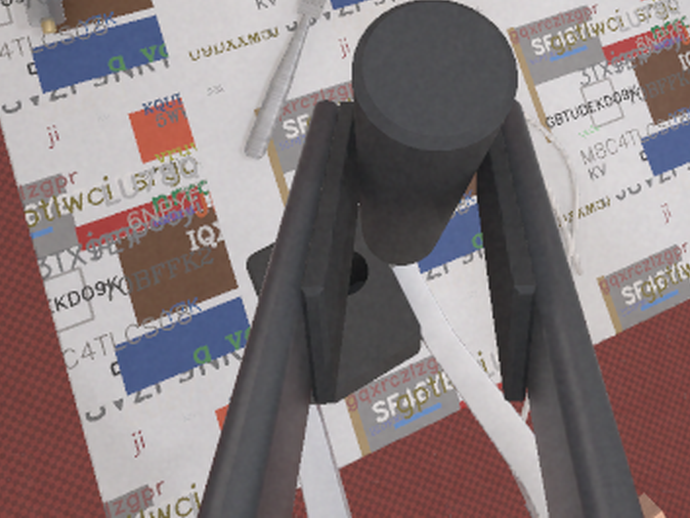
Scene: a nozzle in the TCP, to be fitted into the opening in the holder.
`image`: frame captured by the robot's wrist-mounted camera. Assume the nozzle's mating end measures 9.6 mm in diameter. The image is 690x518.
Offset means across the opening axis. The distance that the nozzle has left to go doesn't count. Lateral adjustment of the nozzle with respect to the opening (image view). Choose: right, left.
Left

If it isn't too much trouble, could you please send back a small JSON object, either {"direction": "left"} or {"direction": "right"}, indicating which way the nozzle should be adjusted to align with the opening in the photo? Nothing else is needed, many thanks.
{"direction": "left"}

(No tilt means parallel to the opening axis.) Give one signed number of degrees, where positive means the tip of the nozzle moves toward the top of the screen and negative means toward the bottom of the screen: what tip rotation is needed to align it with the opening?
-2.7

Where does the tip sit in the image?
[392, 264]

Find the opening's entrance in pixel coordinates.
[346, 272]

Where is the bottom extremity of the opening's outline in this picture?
[345, 295]

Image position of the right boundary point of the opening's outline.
[368, 272]

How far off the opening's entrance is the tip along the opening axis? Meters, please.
Hard to tell when looking along the axis: roughly 0.0000 to 0.0190 m. A look from the side would settle it.

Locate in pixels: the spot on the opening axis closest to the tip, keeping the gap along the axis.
[343, 266]

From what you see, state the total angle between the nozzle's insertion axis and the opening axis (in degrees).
4.9
